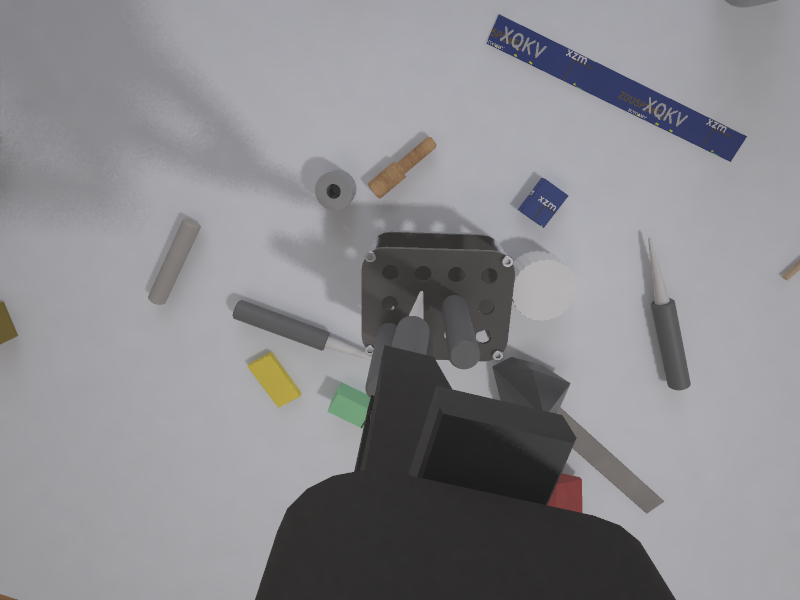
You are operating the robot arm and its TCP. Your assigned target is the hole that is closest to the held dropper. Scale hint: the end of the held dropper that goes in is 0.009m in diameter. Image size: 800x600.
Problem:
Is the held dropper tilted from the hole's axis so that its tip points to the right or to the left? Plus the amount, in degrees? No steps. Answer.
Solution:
4.8° right
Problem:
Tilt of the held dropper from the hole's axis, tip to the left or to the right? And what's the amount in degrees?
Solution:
4.8° right
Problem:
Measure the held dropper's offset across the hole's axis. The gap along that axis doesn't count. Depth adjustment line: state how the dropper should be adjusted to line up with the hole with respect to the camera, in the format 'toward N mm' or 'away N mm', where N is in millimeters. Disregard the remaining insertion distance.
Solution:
toward 4 mm
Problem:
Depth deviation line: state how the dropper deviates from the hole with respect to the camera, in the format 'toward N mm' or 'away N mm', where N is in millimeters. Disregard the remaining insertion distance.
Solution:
away 4 mm
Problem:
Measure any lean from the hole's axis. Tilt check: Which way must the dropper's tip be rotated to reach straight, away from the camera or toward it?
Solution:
The tip must be rotated 2.8° away from the camera.
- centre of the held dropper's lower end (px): (421, 292)
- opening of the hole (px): (423, 273)
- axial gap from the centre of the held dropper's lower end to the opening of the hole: 24 mm
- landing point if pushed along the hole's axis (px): (421, 279)
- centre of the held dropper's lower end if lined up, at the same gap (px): (423, 285)
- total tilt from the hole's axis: 5.5°
